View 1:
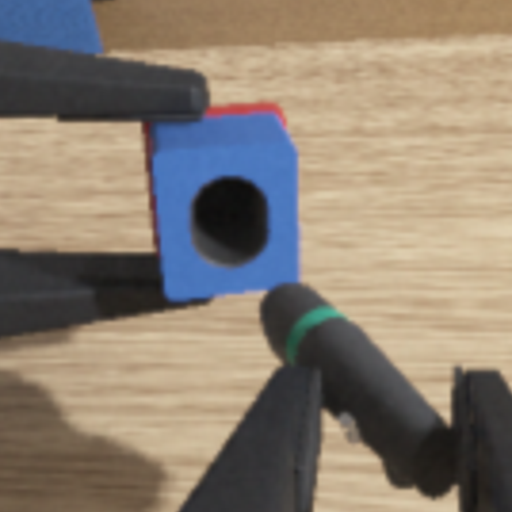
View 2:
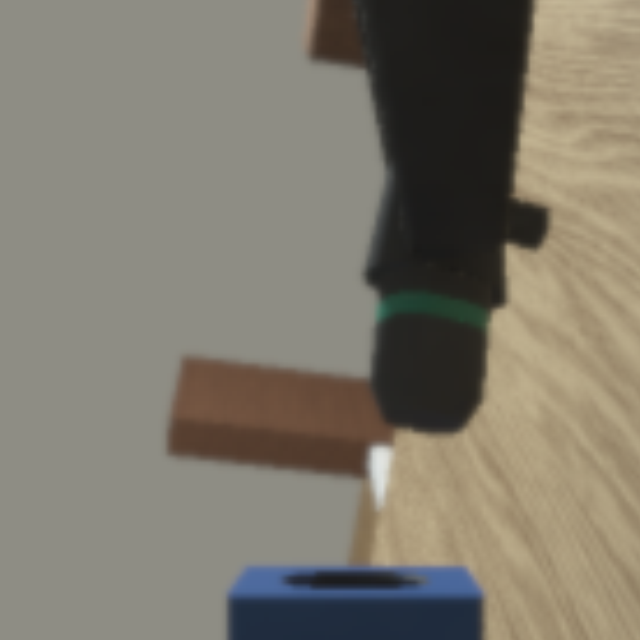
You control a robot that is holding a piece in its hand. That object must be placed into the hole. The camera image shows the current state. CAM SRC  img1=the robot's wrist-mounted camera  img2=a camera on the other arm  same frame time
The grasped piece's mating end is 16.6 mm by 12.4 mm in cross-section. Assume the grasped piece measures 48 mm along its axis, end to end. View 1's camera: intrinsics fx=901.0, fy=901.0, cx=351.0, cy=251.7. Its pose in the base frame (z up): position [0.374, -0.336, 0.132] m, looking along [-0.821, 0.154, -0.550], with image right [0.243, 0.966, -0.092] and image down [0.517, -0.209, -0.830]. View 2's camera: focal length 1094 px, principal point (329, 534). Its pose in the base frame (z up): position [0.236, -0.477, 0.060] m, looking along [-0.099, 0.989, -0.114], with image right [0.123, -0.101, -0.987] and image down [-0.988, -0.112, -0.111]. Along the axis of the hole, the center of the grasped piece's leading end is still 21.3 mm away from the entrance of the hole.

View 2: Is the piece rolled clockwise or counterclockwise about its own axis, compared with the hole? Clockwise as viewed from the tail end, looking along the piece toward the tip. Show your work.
Across its tip, its midline runs from (384, 414) to (462, 430)
Matched to the hole, that would run from (381, 418) to (466, 426)
So it's rolled about 17° counterclockwise
Answer: Counterclockwise
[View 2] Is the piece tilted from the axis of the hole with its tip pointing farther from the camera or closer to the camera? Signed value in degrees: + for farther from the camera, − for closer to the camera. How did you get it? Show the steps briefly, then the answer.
If it were straight, the piece would be seen about 89° from end-on
It's seen about 110° from end-on
Its tail end leans 110 - 89 = 21° farther from the camera, so its tip points closer to the camera
Answer: -21
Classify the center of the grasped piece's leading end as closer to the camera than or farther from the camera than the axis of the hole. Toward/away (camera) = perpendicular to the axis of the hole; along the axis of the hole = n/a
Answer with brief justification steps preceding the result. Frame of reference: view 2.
View 2: tip at (423, 422), hole at (355, 579)
View 1: tip at (282, 310), hole at (230, 223)
Let g be the gap along the axis, d the offset away from view 2's camera, and s the offset to the right in view 2
s ≈ 9.3 mm
In view 2 it looks 22.1 mm out along the axis: 0.99 g + 0.15 d = 22.1
In view 1 it looks 4.8 mm across the axis (right is positive): 0.97 d - 0.23 s = 4.8
Solving: g = 21.2 mm, d = 7.2 mm
Answer: Farther
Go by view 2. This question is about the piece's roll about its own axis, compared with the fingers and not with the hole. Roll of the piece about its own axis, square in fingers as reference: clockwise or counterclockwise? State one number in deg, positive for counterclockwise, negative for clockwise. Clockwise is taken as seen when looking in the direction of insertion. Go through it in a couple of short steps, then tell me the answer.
Across its tip, its midline runs from (384, 414) to (462, 430)
Square in the fingers, that would run from (382, 417) to (465, 427)
So it's rolled about 14° counterclockwise
Answer: 14
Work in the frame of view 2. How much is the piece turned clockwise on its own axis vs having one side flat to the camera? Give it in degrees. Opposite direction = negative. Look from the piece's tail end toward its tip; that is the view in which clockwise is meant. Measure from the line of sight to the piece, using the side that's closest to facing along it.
-20
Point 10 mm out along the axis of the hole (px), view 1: (235, 242)
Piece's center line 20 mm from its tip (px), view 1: (339, 366)
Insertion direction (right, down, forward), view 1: [-0.23, -0.41, 0.88]
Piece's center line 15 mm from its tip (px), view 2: (432, 324)
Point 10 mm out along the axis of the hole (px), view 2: (355, 507)
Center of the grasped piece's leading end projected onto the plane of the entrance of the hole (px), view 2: (423, 572)
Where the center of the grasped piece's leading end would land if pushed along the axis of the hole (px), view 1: (265, 262)
